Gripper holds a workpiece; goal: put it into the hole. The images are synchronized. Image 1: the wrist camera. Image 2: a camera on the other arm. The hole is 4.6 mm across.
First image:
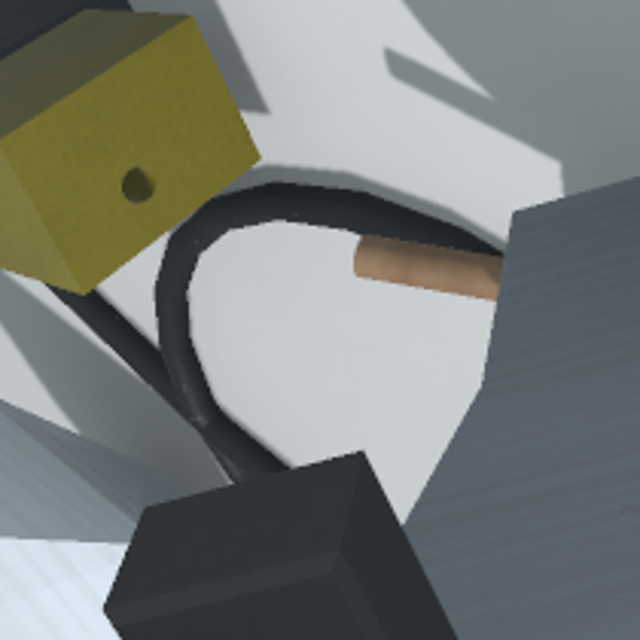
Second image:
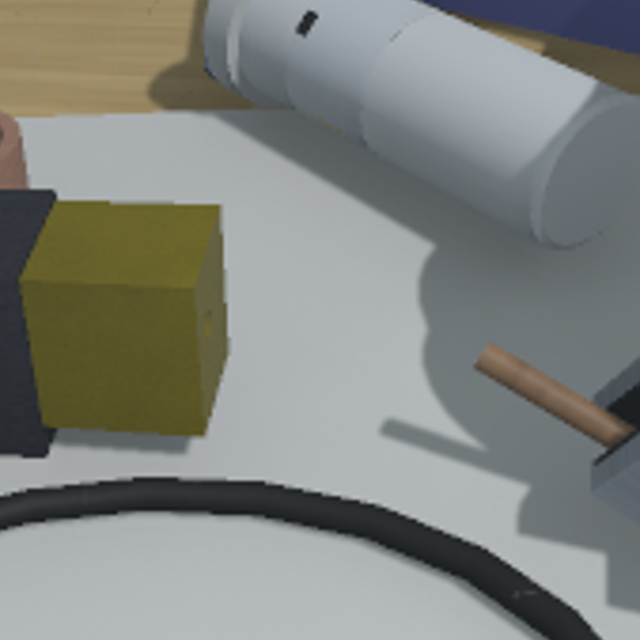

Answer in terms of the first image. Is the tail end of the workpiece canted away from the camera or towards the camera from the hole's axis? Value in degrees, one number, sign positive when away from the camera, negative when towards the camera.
28
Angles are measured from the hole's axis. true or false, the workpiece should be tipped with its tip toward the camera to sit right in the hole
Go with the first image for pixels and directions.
false
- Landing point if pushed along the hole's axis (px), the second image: (203, 340)
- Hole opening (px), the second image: (208, 325)
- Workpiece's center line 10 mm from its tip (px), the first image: (453, 271)
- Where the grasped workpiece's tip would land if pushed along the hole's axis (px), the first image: (152, 208)
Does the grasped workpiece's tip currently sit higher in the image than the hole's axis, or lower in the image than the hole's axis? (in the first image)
Lower
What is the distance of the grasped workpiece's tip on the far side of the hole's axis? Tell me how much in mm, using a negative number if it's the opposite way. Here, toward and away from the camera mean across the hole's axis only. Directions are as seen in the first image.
2.6
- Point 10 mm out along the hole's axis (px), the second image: (274, 328)
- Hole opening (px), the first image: (139, 184)
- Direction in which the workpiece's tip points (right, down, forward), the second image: [-0.81, -0.55, 0.21]
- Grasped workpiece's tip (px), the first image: (362, 255)
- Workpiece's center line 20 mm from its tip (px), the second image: (607, 429)
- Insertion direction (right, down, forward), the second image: [-0.96, -0.09, 0.27]
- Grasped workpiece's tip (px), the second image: (481, 355)
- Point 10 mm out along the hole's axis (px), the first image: (185, 194)
